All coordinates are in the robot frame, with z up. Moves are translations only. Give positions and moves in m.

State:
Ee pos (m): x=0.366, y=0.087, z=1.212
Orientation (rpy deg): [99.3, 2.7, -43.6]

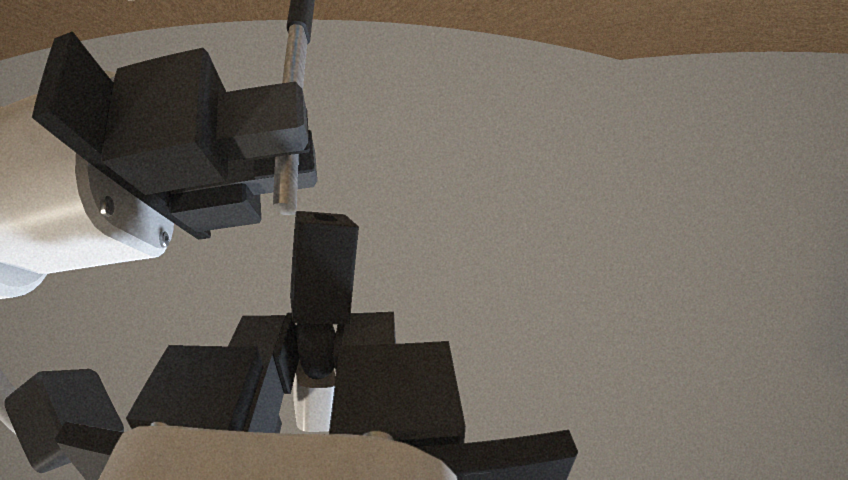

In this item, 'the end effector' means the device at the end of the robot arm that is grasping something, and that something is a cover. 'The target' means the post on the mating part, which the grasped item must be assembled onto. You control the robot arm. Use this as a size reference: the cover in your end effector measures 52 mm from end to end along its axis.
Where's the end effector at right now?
x=0.366, y=0.087, z=1.212
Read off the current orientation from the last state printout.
[99.3, 2.7, -43.6]
